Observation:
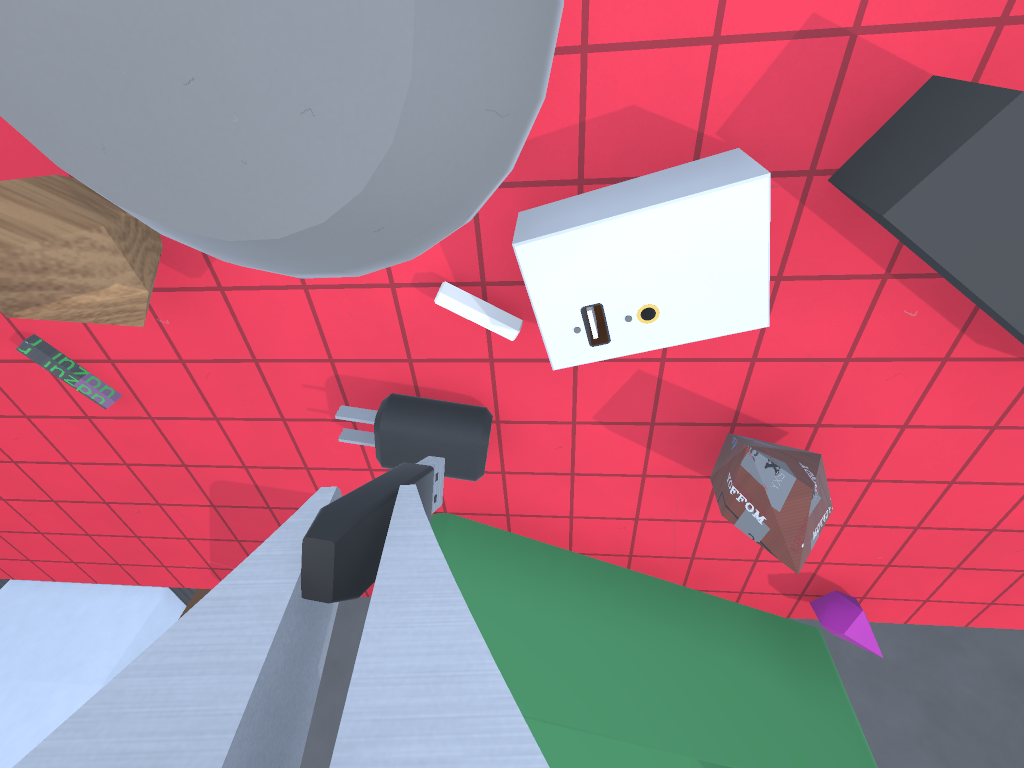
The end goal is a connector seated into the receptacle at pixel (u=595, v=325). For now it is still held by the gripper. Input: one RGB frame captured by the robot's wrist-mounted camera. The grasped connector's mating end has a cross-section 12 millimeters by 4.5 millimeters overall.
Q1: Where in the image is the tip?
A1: (435,480)

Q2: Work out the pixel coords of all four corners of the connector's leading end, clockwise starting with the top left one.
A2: (428,455), (445,457), (442,504), (425,502)

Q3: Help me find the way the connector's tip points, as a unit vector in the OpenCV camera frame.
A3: [0.19, -0.07, 0.98]

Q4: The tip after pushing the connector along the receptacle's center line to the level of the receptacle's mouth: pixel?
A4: (462,376)

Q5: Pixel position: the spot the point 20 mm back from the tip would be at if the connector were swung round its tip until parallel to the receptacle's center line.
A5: (416,552)

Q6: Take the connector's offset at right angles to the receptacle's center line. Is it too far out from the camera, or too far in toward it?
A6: Too far out from the camera, 23.5 mm.

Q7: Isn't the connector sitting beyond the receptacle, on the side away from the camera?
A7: Yes

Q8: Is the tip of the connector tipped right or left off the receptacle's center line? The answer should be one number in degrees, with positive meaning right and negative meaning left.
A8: 9

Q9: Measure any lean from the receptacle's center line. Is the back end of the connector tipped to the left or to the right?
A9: left

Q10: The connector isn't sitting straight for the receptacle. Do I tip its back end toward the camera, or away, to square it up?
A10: Away

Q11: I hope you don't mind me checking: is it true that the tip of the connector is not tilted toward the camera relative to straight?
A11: Yes

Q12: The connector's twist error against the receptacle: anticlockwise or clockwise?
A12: The twist error is clockwise.

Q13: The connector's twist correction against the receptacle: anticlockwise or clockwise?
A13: The twist correction is anticlockwise.

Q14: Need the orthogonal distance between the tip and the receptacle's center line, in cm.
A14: 4.49
